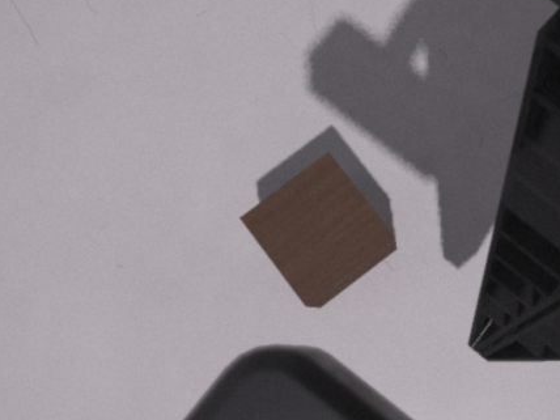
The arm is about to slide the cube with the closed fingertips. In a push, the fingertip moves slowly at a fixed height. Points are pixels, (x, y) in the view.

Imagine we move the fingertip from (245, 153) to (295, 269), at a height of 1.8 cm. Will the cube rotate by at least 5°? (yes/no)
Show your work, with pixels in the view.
In the view, it goes mostly down.
The center of mass is at (324, 234).
The push's line passes left of the center of mass.
Pushing down, left of the center of mass, turns it counterclockwise.
Answer: yes
